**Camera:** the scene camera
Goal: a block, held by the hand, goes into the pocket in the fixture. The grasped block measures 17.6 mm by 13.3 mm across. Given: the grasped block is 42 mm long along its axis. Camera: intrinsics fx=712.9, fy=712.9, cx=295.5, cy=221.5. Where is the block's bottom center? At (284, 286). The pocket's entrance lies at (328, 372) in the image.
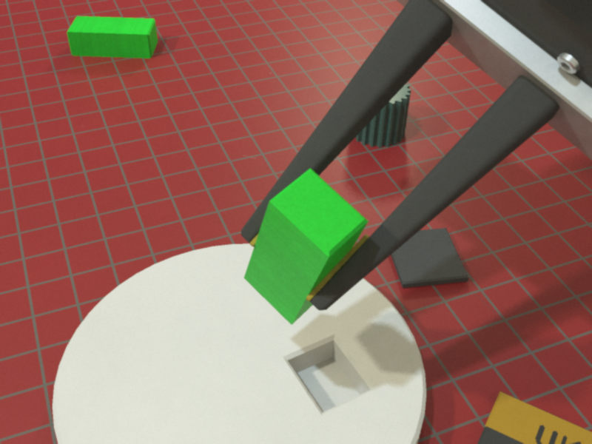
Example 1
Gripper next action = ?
Swing the block's back end 11° to the left and 19° away from the viewer, pivoting on its bottom. Roll it 20° clockwise, as seen from its back end. Move the block 13 mm to the right and 4 mm toward the viewer. Then guide it straight in.

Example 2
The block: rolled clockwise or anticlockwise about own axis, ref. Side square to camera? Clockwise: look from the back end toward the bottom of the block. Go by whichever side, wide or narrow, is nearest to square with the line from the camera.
clockwise
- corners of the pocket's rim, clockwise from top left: (287, 358), (333, 337), (370, 387), (322, 410)
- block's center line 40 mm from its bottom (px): (318, 212)
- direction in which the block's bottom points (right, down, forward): [-0.20, 0.48, 0.86]
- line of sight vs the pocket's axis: 37°
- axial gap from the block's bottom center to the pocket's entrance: 31 mm
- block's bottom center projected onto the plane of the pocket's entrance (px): (283, 359)
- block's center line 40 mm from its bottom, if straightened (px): (285, 165)
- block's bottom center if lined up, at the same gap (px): (334, 300)
